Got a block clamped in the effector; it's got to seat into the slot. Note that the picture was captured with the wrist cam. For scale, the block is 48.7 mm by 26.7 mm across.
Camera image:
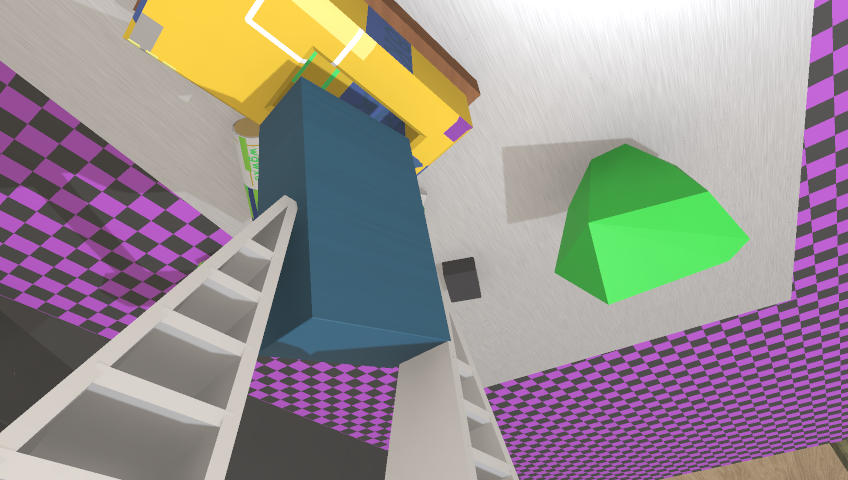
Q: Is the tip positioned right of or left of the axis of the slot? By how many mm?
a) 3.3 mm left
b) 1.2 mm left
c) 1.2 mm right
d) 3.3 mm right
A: a
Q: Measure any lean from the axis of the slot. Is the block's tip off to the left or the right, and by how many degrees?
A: The left, 10°
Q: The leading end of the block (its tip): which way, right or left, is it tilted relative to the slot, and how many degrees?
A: Left, 10°
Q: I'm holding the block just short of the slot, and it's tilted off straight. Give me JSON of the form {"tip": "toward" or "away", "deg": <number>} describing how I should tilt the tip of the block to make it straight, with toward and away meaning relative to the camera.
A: {"tip": "away", "deg": 11}
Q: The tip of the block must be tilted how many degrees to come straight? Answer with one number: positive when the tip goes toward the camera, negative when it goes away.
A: -11°
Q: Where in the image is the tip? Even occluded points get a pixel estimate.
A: (338, 132)
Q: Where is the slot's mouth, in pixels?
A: (348, 123)
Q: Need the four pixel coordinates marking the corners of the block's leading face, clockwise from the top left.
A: (300, 75), (408, 138), (366, 174), (259, 125)
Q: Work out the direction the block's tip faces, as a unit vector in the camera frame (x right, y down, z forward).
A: [-0.17, -0.85, 0.50]
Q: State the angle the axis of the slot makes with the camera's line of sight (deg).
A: 32
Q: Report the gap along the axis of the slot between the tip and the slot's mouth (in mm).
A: 6.8
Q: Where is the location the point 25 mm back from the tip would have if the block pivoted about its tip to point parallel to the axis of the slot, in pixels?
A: (332, 173)
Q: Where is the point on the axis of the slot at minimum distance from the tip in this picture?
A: (347, 133)
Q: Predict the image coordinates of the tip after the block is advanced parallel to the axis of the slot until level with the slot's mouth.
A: (339, 122)
